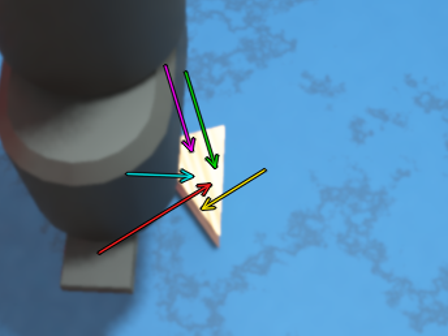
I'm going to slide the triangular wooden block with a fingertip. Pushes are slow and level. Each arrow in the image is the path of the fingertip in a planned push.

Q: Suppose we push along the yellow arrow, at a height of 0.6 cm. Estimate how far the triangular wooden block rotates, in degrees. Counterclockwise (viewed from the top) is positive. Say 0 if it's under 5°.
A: -28
